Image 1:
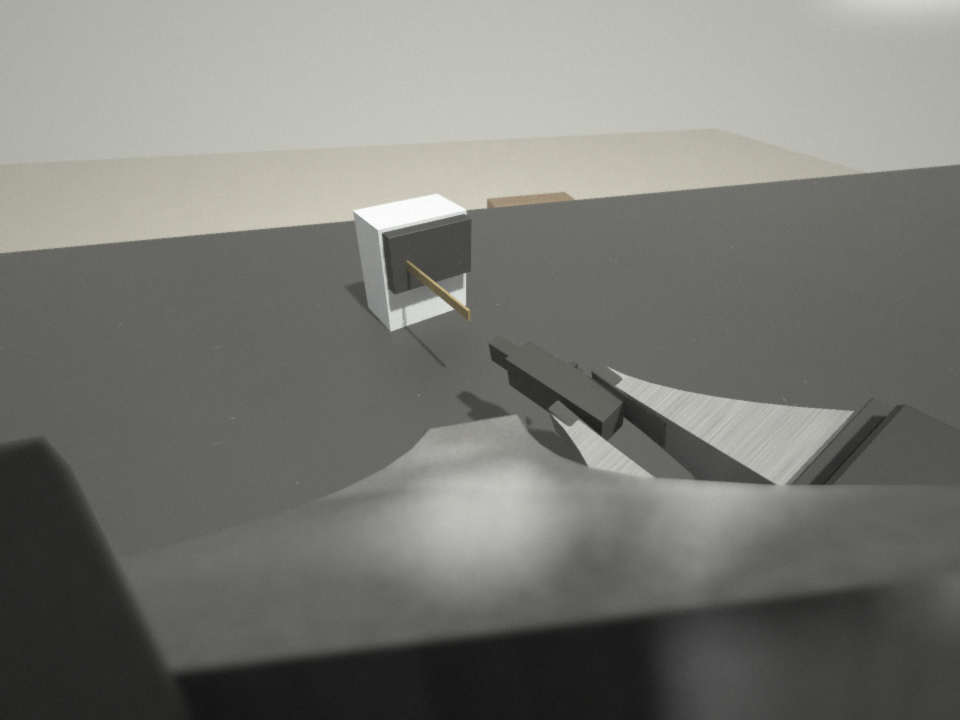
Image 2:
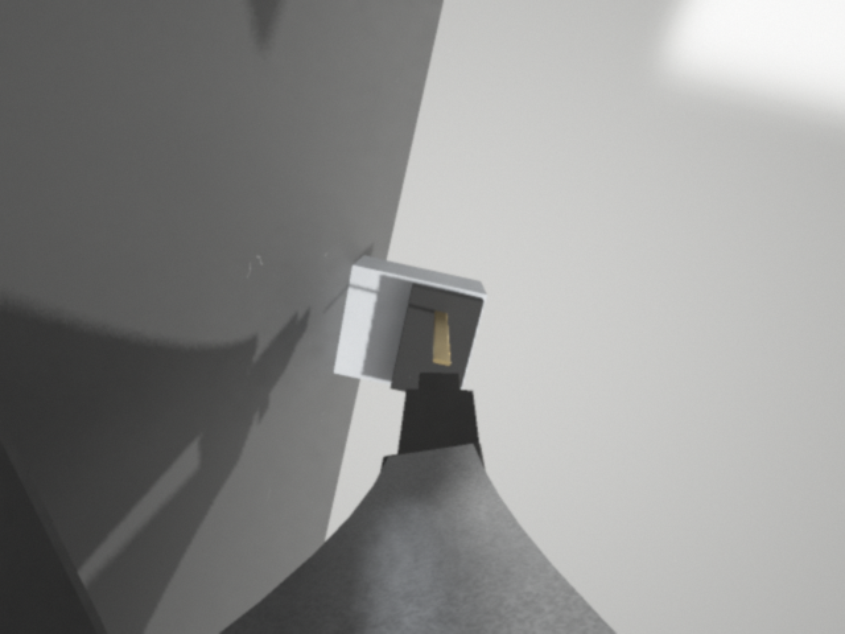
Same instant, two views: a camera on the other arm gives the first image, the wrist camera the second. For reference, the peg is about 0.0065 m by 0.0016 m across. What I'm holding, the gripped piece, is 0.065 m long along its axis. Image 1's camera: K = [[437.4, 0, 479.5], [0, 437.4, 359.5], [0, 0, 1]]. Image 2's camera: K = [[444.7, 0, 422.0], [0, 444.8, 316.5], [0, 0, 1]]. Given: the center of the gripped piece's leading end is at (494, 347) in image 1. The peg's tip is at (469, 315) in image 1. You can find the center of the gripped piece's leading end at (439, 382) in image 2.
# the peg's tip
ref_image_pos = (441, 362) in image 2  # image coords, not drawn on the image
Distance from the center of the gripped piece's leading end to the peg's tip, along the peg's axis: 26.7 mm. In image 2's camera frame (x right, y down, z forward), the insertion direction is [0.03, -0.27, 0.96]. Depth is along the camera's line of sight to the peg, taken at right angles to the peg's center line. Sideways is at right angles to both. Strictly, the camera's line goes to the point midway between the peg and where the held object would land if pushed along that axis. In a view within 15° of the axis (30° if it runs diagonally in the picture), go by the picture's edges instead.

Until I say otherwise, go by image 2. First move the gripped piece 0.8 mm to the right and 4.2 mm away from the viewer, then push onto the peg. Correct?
Not yet. Swing the gripped piece's rear end 7 degrees toward the viewer, pivoting on its leading end. Turn it 12 degrees clockwise, as seen from its rear end. Then make that move, and push it straight on.

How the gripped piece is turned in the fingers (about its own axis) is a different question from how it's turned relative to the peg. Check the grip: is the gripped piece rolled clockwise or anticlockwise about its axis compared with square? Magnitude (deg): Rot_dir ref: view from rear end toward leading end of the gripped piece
Clockwise, 11 degrees
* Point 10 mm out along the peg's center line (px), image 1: (480, 324)
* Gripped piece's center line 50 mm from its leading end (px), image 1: (582, 403)
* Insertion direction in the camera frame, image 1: [-0.58, -0.52, 0.63]
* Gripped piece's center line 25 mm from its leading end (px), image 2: (439, 436)
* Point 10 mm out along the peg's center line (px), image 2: (441, 373)
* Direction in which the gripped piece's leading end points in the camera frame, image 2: [0.04, -0.39, 0.92]
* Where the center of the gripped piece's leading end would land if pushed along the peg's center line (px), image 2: (439, 351)
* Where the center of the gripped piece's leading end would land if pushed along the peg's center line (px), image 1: (462, 320)

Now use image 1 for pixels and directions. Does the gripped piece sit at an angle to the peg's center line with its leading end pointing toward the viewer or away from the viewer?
Toward
